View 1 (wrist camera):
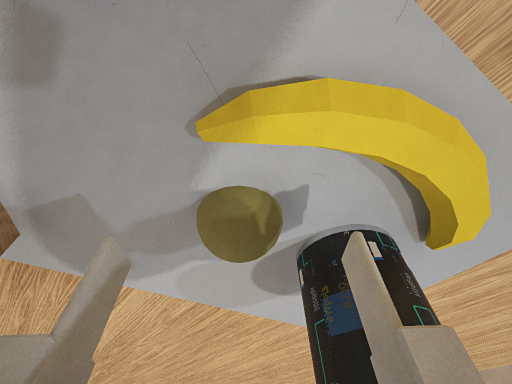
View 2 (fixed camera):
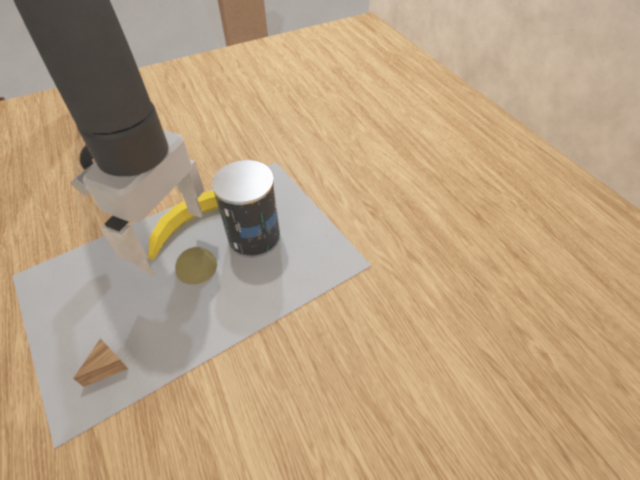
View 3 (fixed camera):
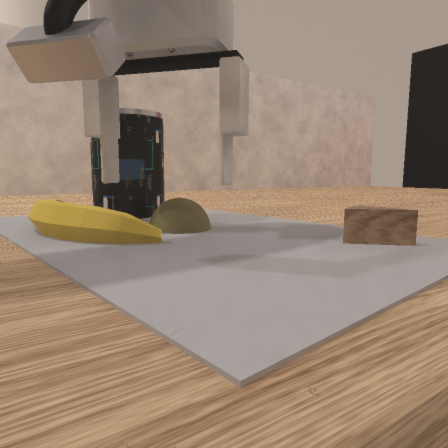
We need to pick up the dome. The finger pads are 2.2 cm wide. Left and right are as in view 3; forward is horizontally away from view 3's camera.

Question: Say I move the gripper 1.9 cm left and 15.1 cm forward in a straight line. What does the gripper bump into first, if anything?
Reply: The can
